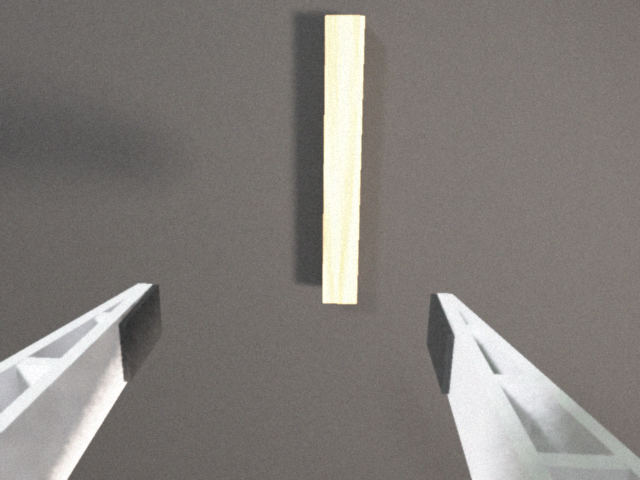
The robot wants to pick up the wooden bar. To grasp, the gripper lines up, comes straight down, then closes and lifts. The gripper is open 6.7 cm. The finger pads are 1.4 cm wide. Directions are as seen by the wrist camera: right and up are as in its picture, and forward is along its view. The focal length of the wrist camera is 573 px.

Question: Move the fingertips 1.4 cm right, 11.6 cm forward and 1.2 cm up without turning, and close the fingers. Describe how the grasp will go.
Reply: The fingers miss it, and close on air.

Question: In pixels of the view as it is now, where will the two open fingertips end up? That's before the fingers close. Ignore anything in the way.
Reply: (263, 252) and (411, 257)

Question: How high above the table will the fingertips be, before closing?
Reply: 2.8 cm
